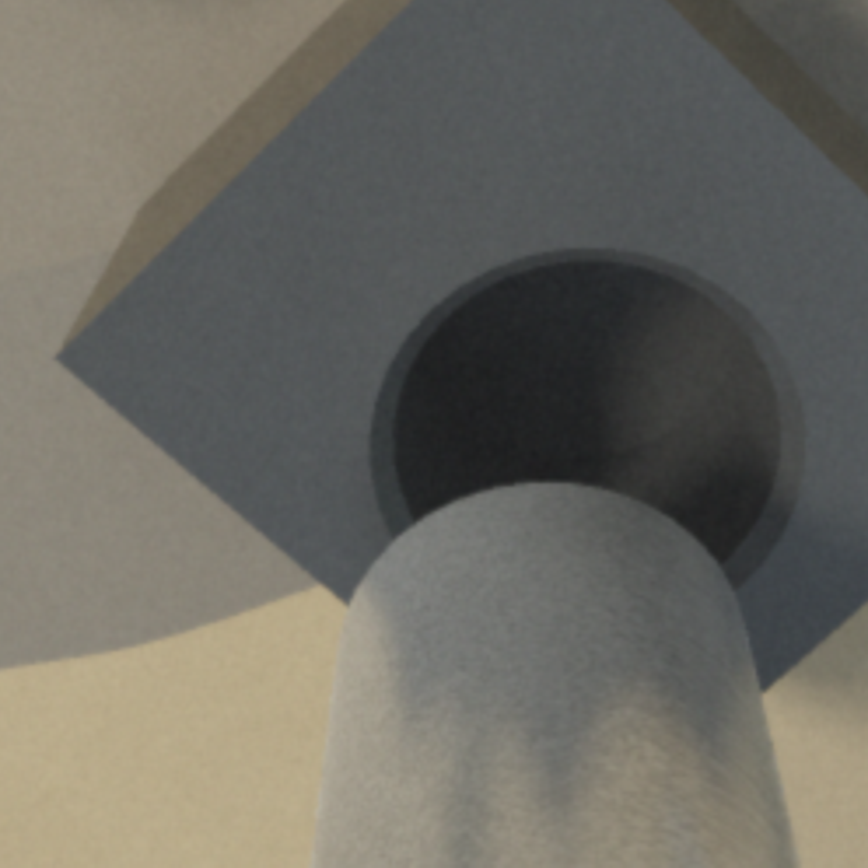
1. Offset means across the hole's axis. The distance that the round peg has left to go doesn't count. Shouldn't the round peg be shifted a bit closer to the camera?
Yes

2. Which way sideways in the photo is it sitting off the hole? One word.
left

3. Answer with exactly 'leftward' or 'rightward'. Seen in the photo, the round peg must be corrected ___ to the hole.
rightward
